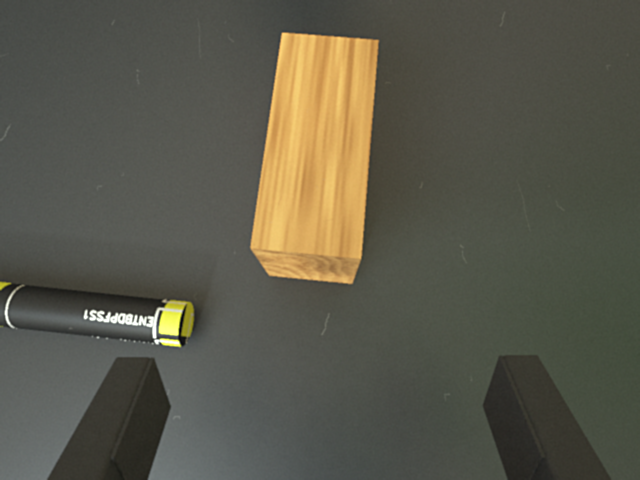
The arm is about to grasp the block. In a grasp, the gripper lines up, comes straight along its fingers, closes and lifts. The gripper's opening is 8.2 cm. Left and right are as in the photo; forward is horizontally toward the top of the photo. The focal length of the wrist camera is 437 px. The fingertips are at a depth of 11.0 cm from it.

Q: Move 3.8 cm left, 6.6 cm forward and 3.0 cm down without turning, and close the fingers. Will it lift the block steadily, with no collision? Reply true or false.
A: false

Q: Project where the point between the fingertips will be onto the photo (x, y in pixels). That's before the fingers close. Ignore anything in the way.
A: (219, 182)

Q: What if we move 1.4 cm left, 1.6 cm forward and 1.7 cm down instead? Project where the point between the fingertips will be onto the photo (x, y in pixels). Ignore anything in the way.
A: (277, 322)

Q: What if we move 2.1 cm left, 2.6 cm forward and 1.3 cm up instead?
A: (236, 269)

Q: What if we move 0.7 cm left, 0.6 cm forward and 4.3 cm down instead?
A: (306, 357)
